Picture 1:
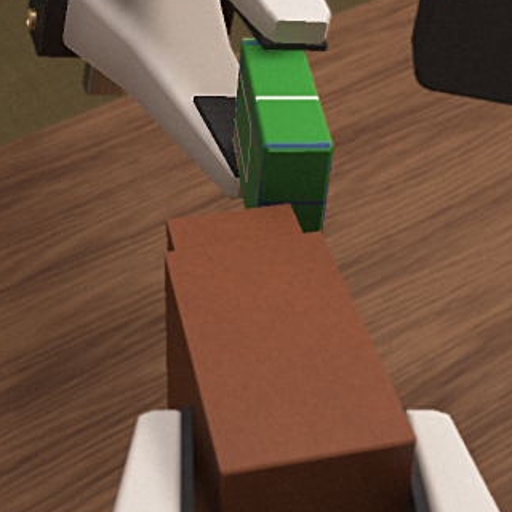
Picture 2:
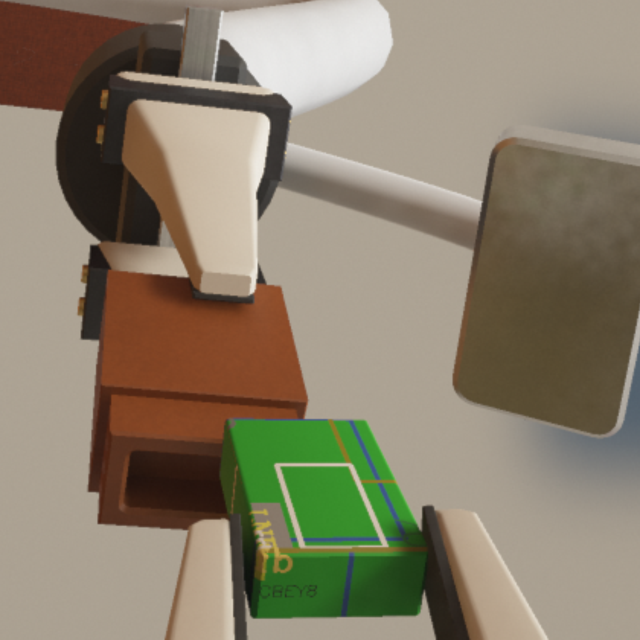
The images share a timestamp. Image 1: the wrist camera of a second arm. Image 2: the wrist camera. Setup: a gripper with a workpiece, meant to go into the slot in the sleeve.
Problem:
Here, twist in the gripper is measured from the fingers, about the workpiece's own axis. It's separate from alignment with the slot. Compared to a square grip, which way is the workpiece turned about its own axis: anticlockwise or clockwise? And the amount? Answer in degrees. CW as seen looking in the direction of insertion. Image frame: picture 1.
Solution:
clockwise, 7.8°
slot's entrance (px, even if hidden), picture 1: (227, 289)

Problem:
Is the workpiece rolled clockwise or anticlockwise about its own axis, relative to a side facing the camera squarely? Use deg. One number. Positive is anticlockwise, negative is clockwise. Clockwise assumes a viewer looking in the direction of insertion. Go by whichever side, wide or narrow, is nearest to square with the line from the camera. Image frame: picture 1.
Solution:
+15.4
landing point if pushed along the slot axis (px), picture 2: (291, 440)

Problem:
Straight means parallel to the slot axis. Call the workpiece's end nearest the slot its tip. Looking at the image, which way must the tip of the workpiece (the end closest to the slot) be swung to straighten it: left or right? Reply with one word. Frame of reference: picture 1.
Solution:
right

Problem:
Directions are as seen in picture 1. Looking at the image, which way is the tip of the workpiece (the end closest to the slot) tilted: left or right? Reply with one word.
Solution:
left
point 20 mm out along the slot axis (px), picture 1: (195, 190)
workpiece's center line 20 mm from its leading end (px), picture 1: (270, 109)

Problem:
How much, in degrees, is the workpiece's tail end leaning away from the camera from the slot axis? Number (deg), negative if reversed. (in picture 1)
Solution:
-0.5
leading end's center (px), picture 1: (293, 207)
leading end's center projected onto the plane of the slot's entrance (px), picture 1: (295, 212)

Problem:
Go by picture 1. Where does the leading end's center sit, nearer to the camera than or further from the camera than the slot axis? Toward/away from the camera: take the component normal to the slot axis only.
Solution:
nearer
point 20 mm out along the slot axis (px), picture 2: (209, 617)
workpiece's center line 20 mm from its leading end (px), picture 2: (330, 555)
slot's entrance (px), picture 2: (199, 487)
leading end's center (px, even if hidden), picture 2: (292, 446)

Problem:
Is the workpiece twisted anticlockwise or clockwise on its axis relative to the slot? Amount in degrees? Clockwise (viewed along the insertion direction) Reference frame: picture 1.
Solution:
anticlockwise, 2.7°
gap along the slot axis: 1 mm
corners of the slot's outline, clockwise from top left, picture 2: (130, 453), (277, 464), (265, 520), (122, 510)
